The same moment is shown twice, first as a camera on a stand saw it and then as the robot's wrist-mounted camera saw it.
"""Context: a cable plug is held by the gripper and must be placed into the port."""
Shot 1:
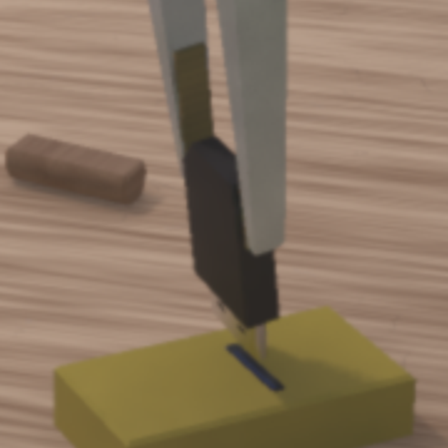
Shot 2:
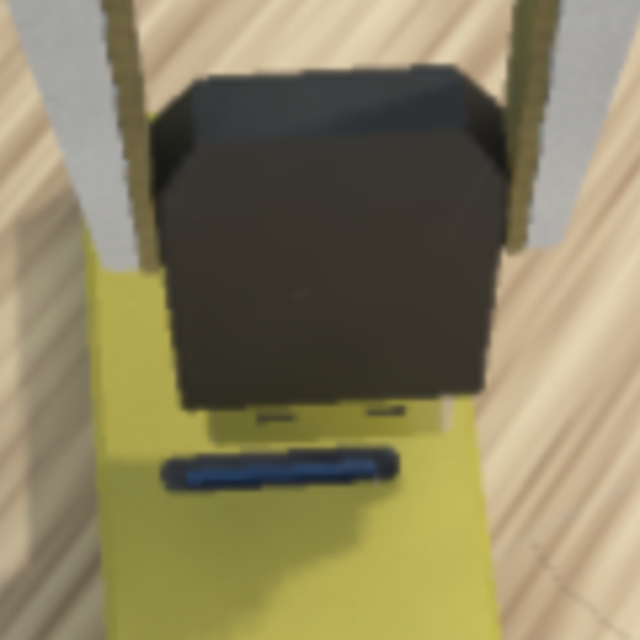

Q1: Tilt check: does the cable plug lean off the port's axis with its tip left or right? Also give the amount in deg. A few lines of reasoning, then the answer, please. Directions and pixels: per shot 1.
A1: Tip at (240, 333)
50 mm back along its center line: (224, 170)
If it were straight, that would be at (246, 156)
The difference has a component of 20.8 px left
At about 4.04 px/mm, that's 20.8 / 4.04 = 5.1 mm
Its tail end leans asin(5.1 / 50) = 6° that way, so its tip points right
=> Right, 6 degrees

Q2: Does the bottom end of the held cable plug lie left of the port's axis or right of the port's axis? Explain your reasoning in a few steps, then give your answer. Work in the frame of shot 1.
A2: Tip at (240, 333), port at (254, 367)
Gap along the axis ≈ 7.9 mm
Pushed straight in, it lands at (239, 360)
Its miss has a component of 15.6 px left
Scale that way ≈ 3.91 px/mm
Offset = 15.6 / 3.91 = 4.0 mm
=> Left

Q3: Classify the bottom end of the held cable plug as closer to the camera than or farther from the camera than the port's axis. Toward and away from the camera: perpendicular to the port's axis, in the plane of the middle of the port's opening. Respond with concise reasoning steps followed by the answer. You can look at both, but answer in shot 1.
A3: Shot 1: tip at (240, 333), port at (254, 367)
Shot 2: tip at (329, 424), port at (281, 468)
Let g be the gap along the axis, d the offset away from shot 1's camera, and s the offset to the right in shot 1
s ≈ -4.0 mm
In shot 1 it looks 8.5 mm out along the axis: 0.87 g + 0.49 d = 8.5
In shot 2 it looks 4.2 mm across the axis (right is positive): 0.96 d - 0.27 s = 4.2
Solving: g = 7.9 mm, d = 3.3 mm
=> Farther

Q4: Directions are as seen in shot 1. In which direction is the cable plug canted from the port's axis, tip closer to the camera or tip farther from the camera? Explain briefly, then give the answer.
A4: Tip at (240, 333)
50 mm back along its center line: (224, 170)
If it were straight, that would be at (246, 156)
The difference has a component of 11.9 px closer to the camera
At about 1.69 px/mm, that's 11.9 / 1.69 = 7.0 mm
Its tail end leans asin(7.0 / 50) = 8° that way, so its tip points farther from the camera
=> Farther

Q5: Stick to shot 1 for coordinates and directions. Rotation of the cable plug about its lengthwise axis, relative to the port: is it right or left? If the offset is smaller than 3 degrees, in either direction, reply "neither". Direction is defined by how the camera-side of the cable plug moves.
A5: neither
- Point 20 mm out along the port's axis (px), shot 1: (257, 298)
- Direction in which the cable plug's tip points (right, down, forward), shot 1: [0.14, 0.87, 0.47]
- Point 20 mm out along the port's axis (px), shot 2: (293, 399)
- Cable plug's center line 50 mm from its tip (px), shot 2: (328, 125)
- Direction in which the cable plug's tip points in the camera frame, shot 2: [0.05, 0.42, 0.91]
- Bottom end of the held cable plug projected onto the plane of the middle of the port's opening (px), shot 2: (323, 451)

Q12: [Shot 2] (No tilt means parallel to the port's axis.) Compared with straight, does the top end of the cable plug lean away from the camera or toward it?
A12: away
